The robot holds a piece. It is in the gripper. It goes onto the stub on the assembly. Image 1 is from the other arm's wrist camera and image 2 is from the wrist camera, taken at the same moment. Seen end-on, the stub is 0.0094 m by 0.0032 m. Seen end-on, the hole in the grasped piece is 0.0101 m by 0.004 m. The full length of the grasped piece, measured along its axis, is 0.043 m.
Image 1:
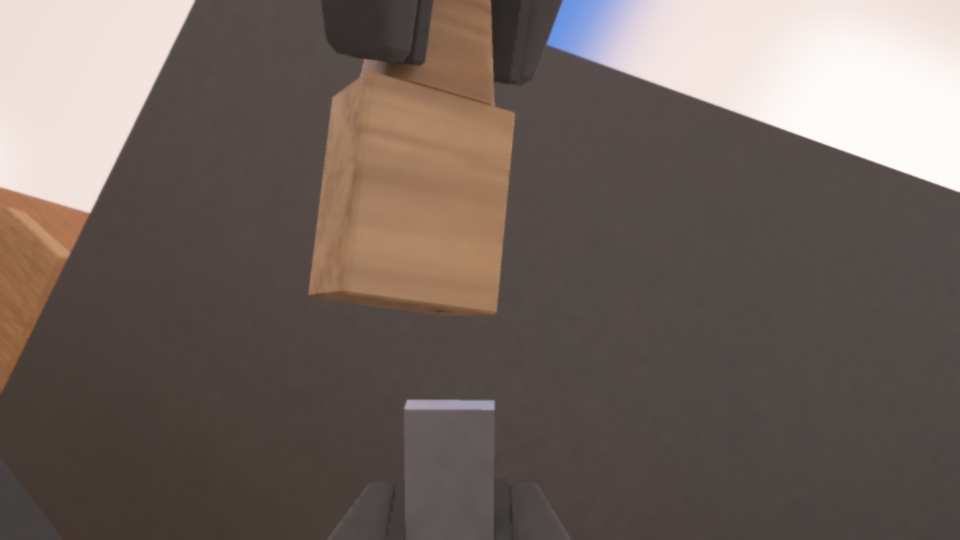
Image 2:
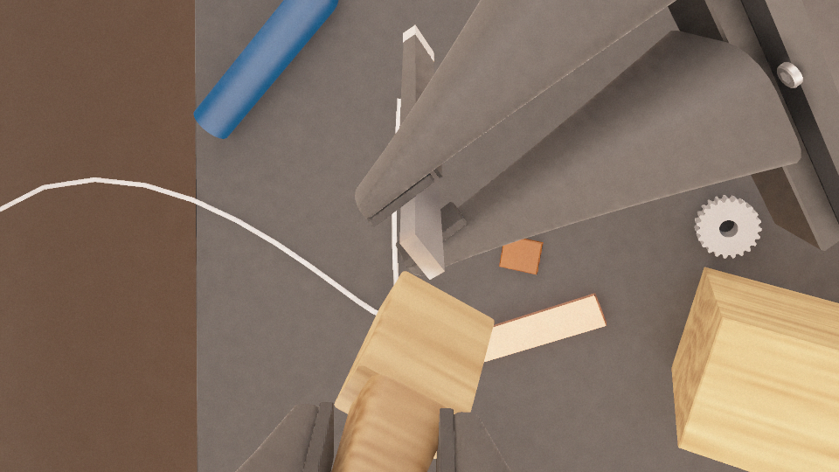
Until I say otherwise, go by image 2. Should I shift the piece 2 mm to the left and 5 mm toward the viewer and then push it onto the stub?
No. Tilt the piece's back end 15° to the right and 4° toward the viewer, pivoting on its leading end. Twist it 30° clockwise, as seen from its back end. Then make that move, and slide it straight on.
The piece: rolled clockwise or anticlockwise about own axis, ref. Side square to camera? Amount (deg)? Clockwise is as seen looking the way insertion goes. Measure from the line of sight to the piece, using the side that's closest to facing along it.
Clockwise, 11°
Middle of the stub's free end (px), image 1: [450, 404]
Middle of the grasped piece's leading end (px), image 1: [401, 306]
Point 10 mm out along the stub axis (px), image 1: [449, 311]
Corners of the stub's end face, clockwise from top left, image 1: [407, 399], [494, 400], [494, 409], [403, 409]
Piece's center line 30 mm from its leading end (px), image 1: [431, 33]
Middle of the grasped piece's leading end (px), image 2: [435, 314]
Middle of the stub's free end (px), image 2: [422, 257]
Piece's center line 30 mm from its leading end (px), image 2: [381, 461]
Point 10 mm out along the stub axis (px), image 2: [423, 290]
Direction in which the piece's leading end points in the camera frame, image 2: [0.25, -0.56, 0.79]
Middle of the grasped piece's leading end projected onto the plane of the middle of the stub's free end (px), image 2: [434, 279]
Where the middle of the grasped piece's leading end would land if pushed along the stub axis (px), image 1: [403, 402]
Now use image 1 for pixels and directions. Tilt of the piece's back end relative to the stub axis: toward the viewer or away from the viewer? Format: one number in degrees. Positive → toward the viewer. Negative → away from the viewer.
-15
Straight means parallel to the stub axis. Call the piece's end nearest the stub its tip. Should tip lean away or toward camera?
away
